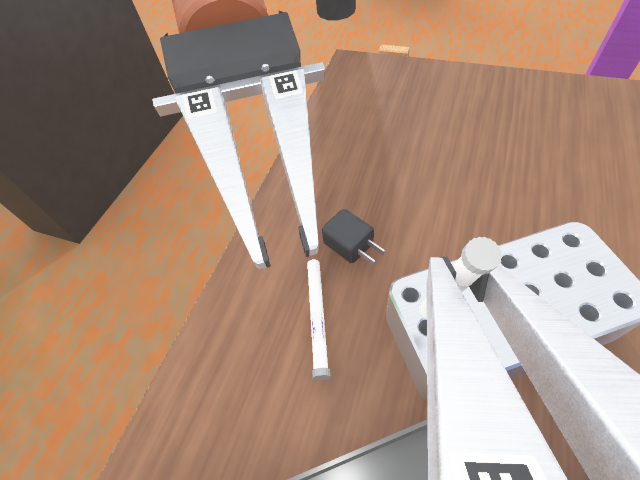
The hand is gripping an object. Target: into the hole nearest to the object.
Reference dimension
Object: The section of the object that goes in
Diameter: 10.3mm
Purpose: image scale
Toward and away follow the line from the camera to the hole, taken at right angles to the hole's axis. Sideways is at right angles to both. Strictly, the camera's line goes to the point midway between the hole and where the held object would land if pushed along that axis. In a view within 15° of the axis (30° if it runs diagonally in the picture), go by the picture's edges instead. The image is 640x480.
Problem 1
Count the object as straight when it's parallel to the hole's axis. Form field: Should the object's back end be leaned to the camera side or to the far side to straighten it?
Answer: The back end should be leaned 10° to the far side.
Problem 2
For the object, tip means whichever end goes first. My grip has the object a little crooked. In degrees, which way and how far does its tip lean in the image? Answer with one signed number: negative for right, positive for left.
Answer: 7°
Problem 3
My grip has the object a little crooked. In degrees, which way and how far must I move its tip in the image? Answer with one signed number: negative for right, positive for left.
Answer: -7°
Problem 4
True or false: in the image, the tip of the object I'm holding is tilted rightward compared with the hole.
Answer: False
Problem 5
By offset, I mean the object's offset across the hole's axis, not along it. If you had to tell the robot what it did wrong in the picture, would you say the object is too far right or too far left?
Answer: I'd say it's too far left.
